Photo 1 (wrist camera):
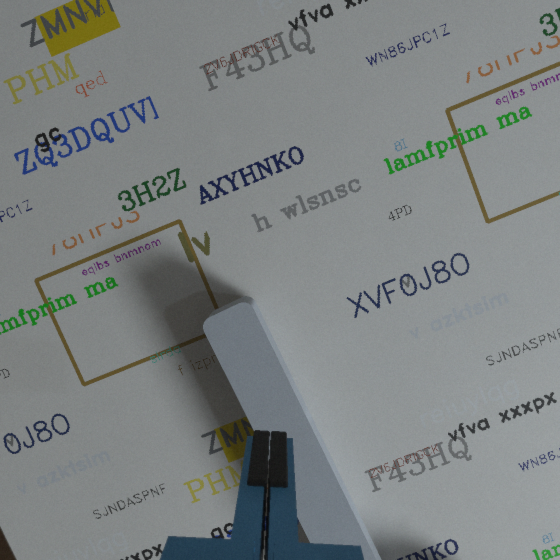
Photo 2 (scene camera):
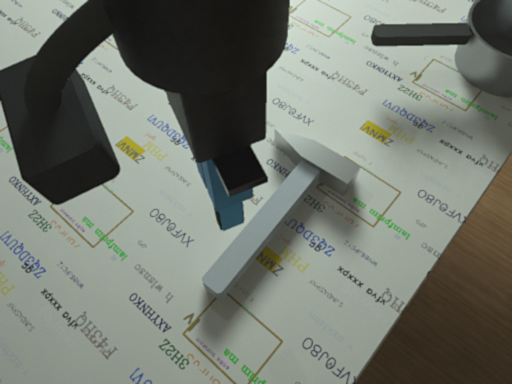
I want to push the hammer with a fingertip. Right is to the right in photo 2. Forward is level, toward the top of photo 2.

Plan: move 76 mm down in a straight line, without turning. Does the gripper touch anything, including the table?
Yes
